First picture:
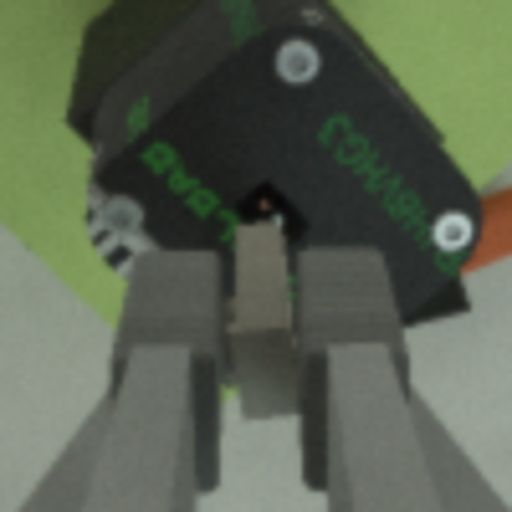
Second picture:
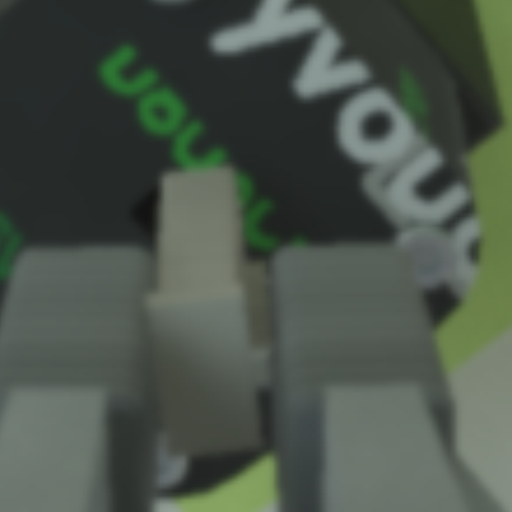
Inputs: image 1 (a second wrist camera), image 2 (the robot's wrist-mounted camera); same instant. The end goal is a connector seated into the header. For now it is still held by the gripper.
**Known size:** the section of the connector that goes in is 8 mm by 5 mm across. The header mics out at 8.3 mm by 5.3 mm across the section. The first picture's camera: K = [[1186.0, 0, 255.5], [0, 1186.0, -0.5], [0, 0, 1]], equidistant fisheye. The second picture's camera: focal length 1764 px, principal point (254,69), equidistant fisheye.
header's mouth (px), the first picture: (272,217)
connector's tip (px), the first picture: (262,255)
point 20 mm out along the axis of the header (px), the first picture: (294,290)
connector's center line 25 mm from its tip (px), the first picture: (265,365)
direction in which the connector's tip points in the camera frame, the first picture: [-0.01, -0.21, 0.98]
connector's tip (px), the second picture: (205,222)
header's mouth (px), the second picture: (189,231)
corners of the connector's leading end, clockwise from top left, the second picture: (162,172), (233,164), (247,270), (177,278)
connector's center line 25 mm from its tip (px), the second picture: (204,365)
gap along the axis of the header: 5 mm
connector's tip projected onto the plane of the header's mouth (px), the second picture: (211,199)
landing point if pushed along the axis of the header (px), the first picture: (258,238)

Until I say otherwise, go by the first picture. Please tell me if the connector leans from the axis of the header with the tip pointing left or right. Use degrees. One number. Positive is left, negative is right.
-5

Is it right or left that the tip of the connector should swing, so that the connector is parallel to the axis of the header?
left

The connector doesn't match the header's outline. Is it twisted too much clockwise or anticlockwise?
clockwise

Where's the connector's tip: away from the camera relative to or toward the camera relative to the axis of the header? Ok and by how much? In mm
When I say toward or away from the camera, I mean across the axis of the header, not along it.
away, 2 mm

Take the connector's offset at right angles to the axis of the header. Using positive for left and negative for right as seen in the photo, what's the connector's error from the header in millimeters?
+2 mm

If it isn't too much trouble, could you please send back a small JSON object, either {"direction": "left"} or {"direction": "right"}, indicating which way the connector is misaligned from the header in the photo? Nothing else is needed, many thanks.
{"direction": "left"}

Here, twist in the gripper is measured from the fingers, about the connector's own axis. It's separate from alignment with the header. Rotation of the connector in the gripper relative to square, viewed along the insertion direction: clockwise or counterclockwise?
Counterclockwise

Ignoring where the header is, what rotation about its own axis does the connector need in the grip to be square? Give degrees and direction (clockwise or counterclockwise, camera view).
7° clockwise

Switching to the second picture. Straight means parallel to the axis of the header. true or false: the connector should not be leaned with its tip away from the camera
true

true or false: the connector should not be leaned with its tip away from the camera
true
